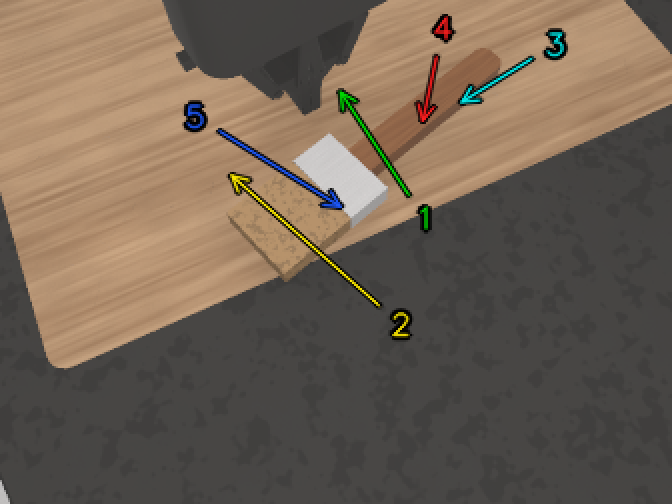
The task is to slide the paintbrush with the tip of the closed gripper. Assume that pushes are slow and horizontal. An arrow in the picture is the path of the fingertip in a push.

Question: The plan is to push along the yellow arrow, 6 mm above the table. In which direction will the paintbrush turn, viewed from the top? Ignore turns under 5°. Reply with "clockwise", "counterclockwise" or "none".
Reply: clockwise
